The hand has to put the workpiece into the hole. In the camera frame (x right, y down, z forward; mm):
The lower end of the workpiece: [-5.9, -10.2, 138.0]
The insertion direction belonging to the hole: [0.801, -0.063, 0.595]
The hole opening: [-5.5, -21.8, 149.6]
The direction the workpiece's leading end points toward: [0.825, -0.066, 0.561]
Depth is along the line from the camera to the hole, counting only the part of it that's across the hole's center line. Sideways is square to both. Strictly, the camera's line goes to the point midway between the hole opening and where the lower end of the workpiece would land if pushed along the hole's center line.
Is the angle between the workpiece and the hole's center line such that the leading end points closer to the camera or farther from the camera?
closer
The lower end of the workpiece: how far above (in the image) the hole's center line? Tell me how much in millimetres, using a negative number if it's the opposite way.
-10.2
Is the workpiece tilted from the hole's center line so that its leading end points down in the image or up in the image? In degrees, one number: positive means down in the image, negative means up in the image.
0
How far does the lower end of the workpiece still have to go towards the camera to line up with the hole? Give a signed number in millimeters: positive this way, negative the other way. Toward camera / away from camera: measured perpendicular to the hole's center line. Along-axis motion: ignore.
-10.1
